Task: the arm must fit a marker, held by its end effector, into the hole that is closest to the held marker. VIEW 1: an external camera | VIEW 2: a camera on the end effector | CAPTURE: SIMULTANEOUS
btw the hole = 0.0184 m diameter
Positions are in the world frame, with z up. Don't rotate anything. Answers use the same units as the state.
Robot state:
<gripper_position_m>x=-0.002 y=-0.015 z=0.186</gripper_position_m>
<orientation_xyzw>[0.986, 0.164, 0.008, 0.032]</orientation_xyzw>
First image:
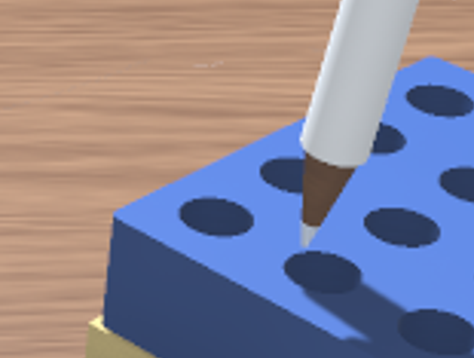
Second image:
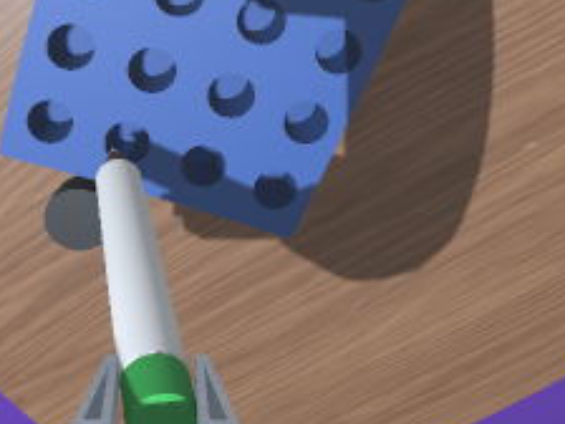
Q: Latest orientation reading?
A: [0.986, 0.164, 0.008, 0.032]
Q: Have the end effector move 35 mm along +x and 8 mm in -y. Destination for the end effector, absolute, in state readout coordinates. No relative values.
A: x=0.033 y=-0.023 z=0.186
